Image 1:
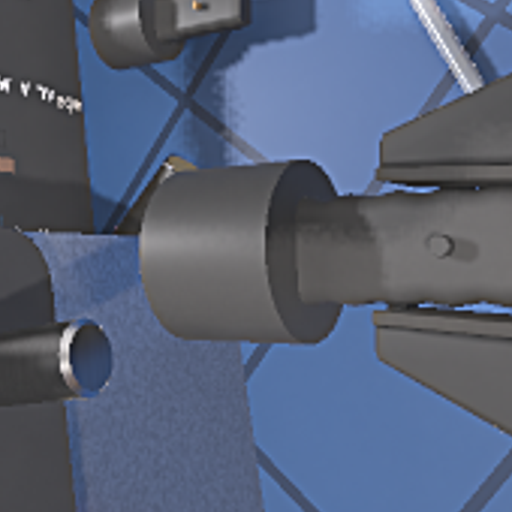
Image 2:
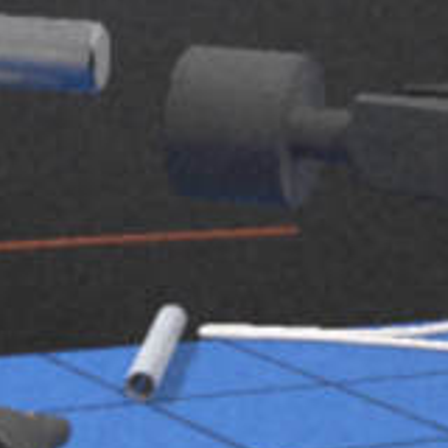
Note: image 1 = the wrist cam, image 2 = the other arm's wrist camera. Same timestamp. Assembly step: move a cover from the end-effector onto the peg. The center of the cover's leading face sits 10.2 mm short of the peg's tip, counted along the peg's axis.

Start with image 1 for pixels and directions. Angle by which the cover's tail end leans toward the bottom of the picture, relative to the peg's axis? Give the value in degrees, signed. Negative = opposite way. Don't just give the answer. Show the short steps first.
Leading end at x=189, y=254
30 mm back along its center line: x=421, y=247
If it were straight, that would be at x=417, y=207
The difference has a component of 40.4 px toward the bottom of the picture
At about 9.43 px/mm, that's 40.4 / 9.43 = 4.3 mm
Its tail end leans asin(4.3 / 30) = 8° that way, so its leading end points toward the top of the picture
=> 8
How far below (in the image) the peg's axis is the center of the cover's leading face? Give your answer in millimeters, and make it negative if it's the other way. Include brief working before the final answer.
Leading end at x=189, y=254, peg at x=91, y=357
Gap along the axis ≈ 10.2 mm
Pushed straight on, it lands at x=126, y=267
Its miss has a component of 81.7 px toward the top of the picture
Scale that way ≈ 7.92 px/mm
Offset = 81.7 / 7.92 = 10.3 mm
=> -10.3
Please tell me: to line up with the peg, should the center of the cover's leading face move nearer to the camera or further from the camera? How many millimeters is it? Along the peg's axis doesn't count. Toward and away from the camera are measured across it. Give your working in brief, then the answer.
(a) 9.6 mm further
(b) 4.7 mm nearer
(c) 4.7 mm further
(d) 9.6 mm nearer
Image 1: leading end at x=189, y=254, peg at x=91, y=357
Image 2: leading end at x=189, y=121, peg at x=102, y=58
Let g be the gap along the axis, d the offset away from image 1's camera, and s the offset downward in image 1
s ≈ -10.3 mm
In image 1 it looks 13.6 mm out along the axis: 0.75 g + 0.66 d + 0.04 s = 13.6
In image 2 it looks 8.0 mm across the axis (down is positive): 0.99 d + 0.15 s = 8.0
Solving: g = 10.2 mm, d = 9.6 mm
=> d
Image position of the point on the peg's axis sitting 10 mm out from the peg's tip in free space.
x=156, y=348
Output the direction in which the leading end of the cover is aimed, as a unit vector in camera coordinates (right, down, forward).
[-0.82, 0.08, 0.57]
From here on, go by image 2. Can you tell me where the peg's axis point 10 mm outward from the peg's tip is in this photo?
x=173, y=63
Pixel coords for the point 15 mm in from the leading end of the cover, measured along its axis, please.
x=289, y=130
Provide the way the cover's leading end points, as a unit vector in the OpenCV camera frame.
[-0.95, -0.13, 0.29]
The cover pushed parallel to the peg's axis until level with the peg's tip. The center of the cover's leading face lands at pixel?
x=119, y=116
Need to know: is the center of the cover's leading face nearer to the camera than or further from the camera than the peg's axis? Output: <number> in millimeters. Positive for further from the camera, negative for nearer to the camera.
11.8
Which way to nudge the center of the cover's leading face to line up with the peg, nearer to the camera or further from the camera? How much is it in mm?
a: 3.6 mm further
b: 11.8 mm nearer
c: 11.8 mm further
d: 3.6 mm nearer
b
